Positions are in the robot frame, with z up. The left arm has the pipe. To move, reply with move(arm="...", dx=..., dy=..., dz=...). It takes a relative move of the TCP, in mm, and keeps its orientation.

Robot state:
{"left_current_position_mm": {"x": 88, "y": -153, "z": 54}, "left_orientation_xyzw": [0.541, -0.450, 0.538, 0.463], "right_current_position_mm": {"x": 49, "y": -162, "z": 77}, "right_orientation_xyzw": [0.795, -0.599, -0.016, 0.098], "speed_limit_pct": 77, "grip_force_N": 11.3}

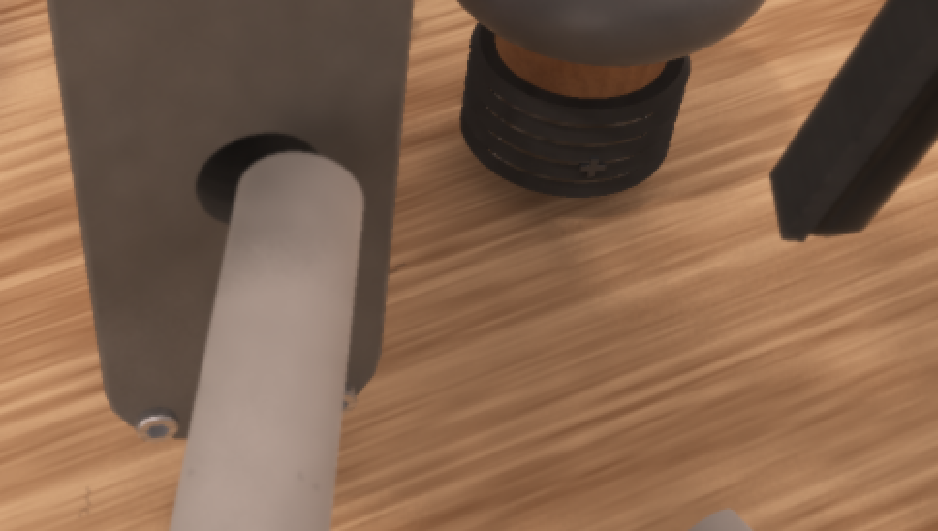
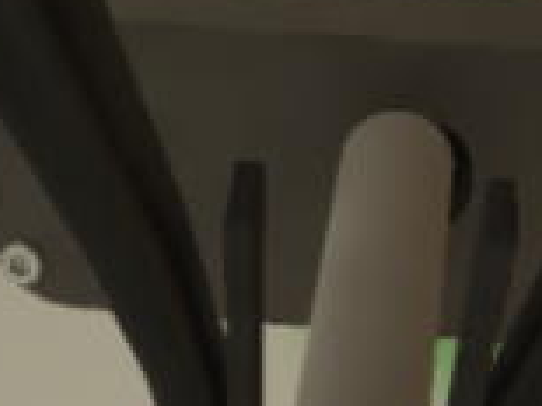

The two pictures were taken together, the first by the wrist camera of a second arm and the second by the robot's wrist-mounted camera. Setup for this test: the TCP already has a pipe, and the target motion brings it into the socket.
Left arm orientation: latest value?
[0.541, -0.450, 0.538, 0.463]
